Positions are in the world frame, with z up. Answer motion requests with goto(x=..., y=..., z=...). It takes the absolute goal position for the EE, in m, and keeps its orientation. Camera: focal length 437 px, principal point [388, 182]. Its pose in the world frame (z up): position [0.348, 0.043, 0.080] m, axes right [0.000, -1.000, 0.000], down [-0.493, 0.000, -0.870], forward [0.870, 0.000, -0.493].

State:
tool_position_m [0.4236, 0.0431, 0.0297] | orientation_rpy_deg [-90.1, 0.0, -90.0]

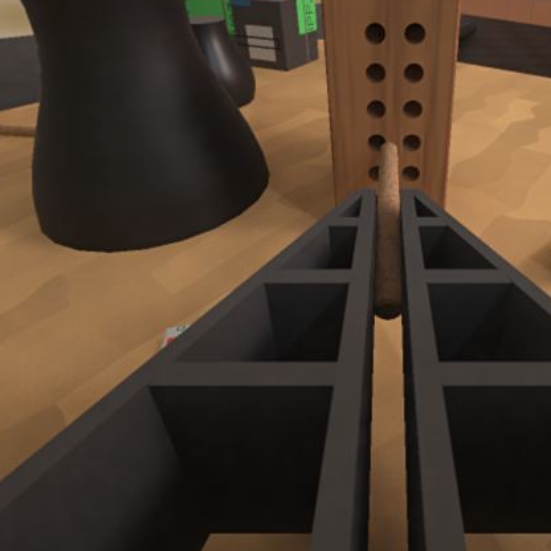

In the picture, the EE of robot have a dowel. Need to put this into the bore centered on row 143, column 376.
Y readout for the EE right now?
0.0431
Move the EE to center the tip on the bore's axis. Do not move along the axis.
goto(x=0.4236, y=0.0464, z=0.0316)
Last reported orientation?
[-90.1, 0.0, -90.0]
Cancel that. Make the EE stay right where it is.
goto(x=0.4236, y=0.0431, z=0.0297)
